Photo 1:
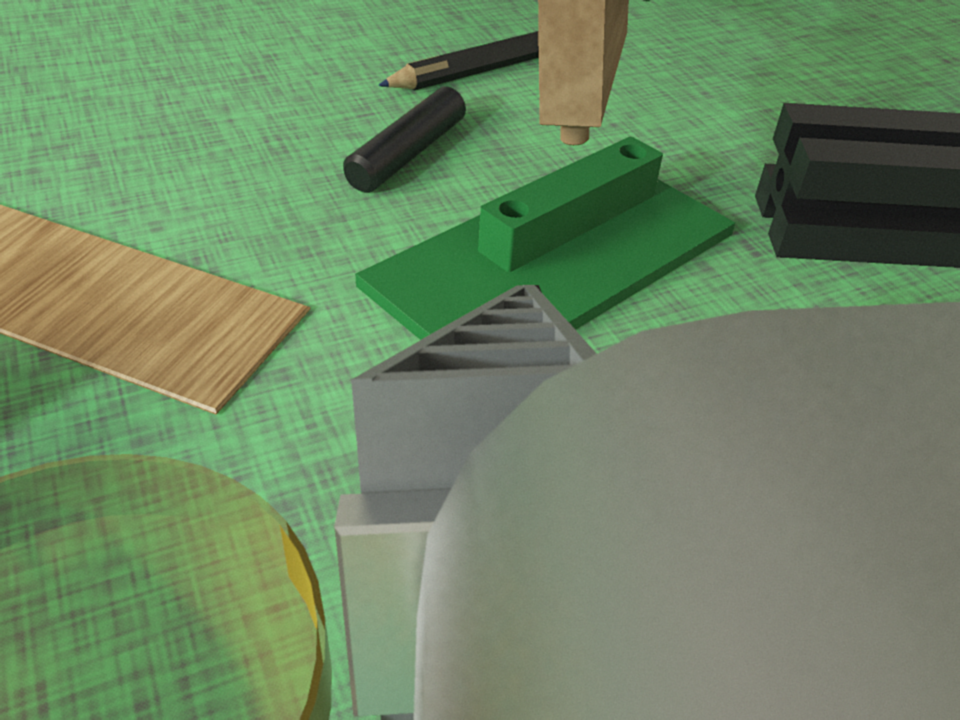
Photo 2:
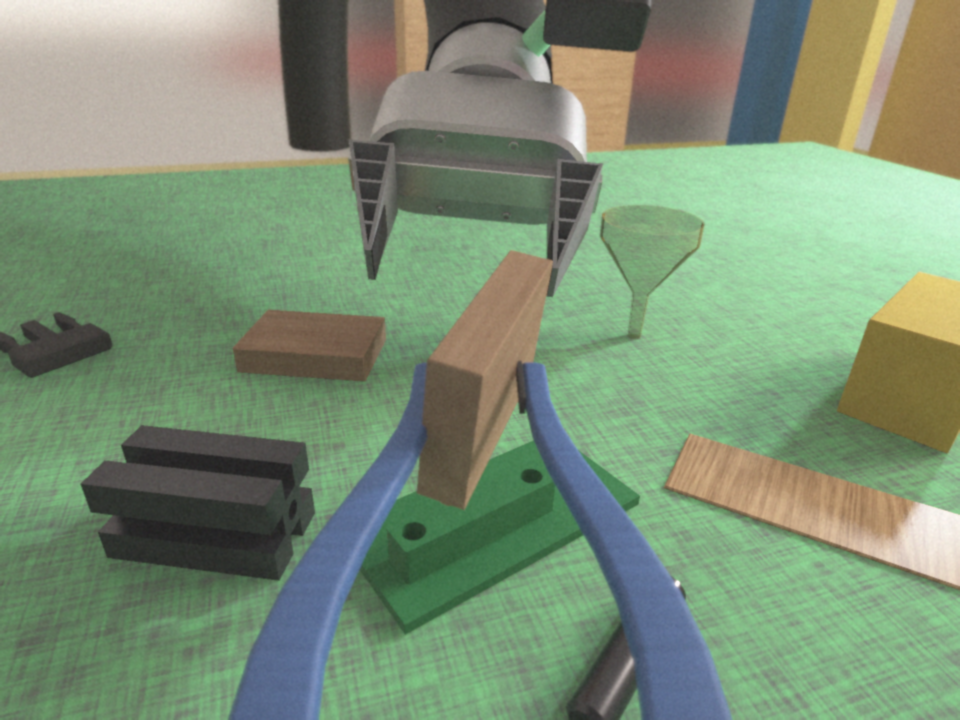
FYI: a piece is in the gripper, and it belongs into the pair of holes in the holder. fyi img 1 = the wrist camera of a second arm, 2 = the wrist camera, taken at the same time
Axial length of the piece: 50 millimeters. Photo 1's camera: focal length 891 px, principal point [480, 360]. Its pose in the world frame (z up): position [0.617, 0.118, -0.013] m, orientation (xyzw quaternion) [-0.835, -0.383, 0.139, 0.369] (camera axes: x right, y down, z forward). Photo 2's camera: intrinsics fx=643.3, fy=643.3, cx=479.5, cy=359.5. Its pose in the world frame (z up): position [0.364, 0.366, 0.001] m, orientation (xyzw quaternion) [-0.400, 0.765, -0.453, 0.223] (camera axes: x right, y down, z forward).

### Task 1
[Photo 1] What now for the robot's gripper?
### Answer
Swing the piece's tail end 7 deg to the right and 5 deg toward the viewer, pivoting on its bottom. Roll it 35 deg clockwise, as seen from its tail end. Then guide it straight in.
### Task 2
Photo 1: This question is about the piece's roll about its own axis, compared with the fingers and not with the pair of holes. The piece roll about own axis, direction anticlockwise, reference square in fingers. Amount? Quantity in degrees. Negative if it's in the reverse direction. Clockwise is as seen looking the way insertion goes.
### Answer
-20
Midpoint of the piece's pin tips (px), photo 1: [587, 102]
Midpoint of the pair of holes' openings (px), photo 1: [576, 178]
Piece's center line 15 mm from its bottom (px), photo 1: [588, 40]
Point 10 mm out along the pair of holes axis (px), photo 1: [581, 144]
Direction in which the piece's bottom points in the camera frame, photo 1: [0.05, 0.79, 0.61]
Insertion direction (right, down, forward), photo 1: [-0.05, 0.72, 0.69]
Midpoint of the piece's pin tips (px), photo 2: [477, 445]
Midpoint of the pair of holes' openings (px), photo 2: [475, 502]
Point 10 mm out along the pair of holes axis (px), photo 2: [476, 477]
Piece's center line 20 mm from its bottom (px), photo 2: [485, 393]
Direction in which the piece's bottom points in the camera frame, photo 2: [-0.11, 0.80, 0.58]
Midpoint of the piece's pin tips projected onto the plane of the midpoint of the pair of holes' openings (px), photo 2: [476, 501]
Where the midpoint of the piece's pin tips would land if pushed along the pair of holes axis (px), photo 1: [576, 179]
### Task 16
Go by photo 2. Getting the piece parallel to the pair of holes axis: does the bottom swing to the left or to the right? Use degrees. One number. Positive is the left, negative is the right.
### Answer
-5
